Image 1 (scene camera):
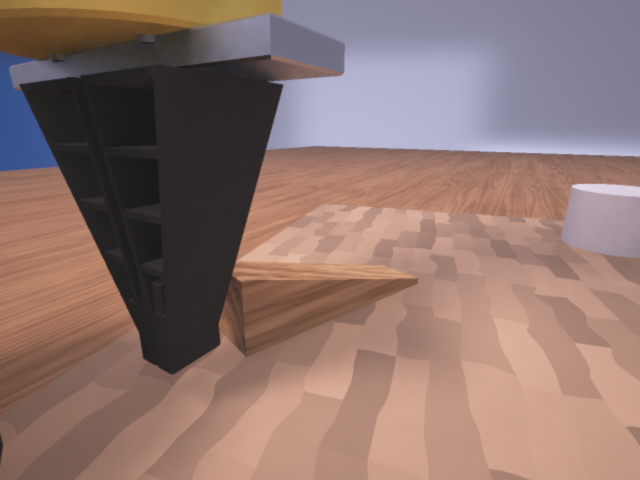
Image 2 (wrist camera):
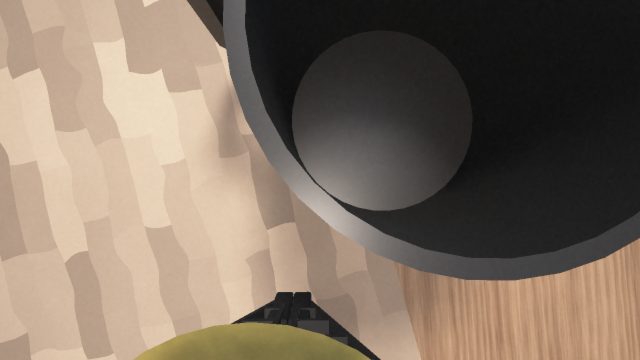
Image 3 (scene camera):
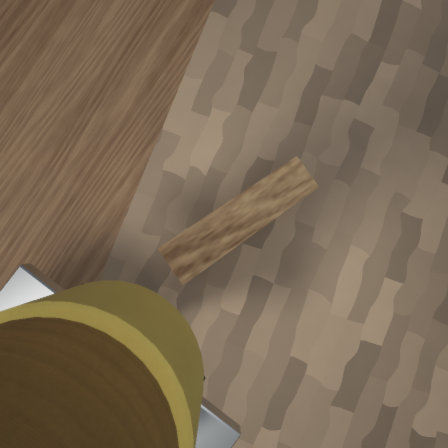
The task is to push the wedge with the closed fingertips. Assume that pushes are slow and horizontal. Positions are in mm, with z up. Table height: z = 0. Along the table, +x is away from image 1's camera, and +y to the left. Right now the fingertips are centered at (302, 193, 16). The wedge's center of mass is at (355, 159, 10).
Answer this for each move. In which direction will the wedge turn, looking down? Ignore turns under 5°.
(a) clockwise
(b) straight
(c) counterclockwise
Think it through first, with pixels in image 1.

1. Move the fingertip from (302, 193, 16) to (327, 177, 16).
Center of mass: (307, 291)
Path: (183, 351) to (252, 310)
The line of the push goes through the center of mass.
That leaves almost no lever to turn it.
Answer: b
